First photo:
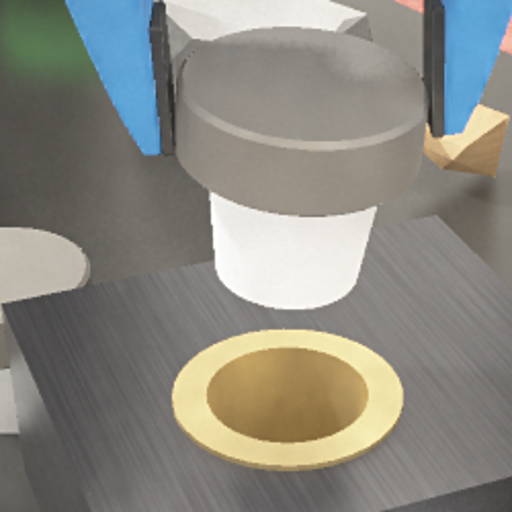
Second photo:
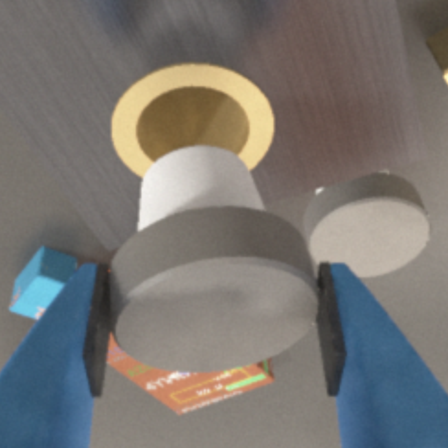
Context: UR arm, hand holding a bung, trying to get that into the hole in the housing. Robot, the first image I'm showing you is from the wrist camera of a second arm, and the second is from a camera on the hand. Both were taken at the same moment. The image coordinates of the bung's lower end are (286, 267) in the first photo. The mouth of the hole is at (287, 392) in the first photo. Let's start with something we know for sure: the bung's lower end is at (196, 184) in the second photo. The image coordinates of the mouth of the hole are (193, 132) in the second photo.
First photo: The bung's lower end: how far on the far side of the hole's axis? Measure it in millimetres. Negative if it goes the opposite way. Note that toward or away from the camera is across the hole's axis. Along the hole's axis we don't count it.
4.8

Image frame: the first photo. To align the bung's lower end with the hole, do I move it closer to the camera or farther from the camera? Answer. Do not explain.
closer

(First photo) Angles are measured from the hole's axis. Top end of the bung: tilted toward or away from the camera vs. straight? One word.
toward

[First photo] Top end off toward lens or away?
toward

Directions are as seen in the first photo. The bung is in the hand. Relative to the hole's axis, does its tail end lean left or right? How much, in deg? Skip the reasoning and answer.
4° right

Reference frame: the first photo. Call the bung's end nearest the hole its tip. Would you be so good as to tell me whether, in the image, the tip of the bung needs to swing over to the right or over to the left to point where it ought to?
It needs to swing 4° over to the right.
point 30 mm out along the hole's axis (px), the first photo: (287, 262)
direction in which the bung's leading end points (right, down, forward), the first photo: [-0.07, 0.76, 0.65]
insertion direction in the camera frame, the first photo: [0.01, 0.80, 0.60]
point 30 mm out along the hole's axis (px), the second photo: (197, 209)
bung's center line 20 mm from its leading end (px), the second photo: (206, 250)
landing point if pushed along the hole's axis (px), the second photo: (192, 119)
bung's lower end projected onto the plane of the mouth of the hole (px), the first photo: (286, 378)

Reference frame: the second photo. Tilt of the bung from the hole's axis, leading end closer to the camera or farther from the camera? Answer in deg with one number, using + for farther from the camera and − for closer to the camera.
-4

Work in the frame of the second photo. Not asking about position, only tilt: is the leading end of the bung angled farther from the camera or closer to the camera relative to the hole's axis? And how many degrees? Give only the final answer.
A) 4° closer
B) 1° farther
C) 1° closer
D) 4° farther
A
